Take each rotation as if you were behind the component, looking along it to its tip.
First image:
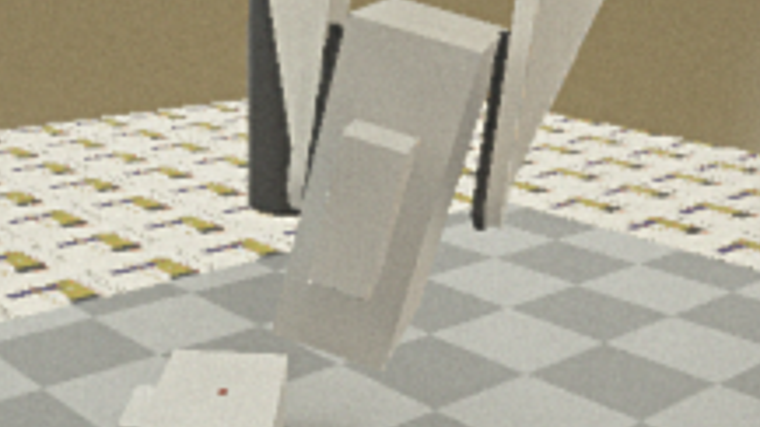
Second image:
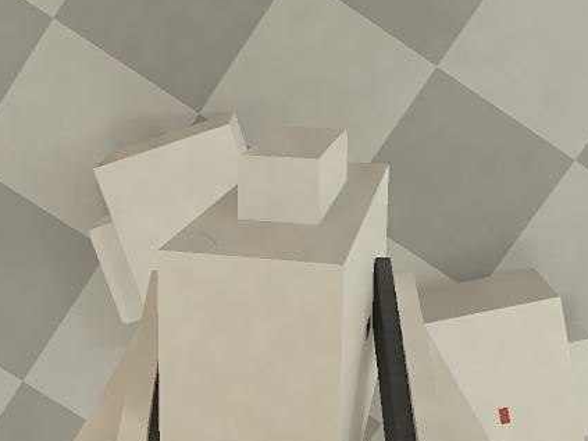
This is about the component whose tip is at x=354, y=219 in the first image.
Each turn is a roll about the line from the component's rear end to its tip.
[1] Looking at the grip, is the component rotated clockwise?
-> No
